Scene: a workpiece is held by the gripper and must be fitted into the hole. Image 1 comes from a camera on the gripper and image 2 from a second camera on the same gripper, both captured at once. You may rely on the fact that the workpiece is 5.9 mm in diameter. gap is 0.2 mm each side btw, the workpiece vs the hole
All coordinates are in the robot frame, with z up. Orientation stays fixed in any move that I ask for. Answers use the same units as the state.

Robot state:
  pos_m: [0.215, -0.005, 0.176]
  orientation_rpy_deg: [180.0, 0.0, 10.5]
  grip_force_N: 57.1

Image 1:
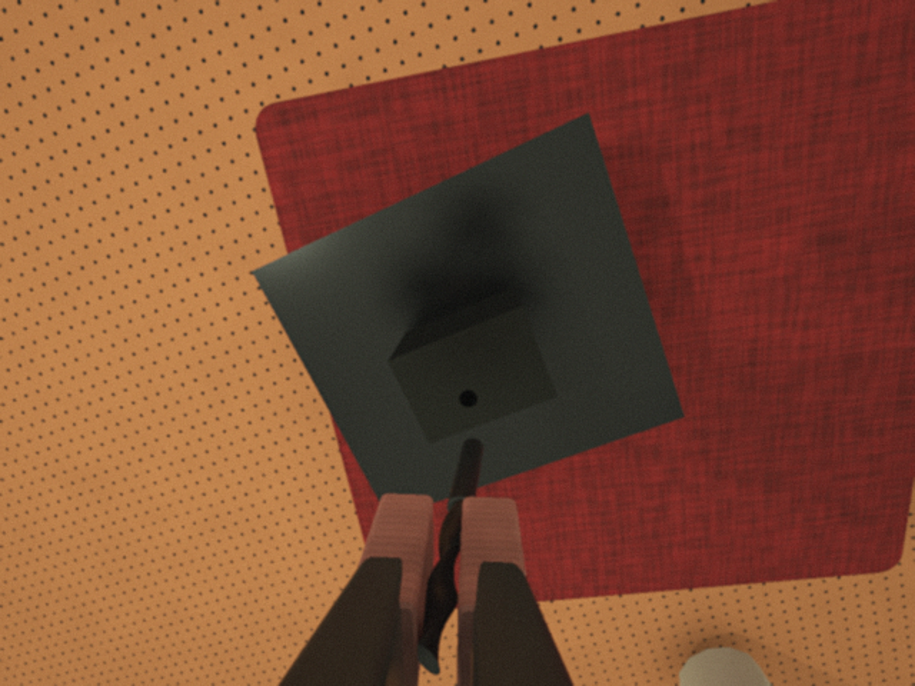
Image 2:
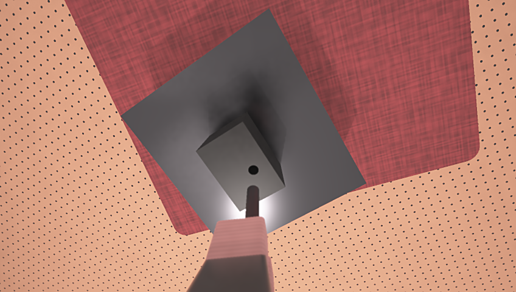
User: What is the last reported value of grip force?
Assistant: 57.1 N
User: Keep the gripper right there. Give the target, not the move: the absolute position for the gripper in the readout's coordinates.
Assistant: [0.215, -0.005, 0.176]
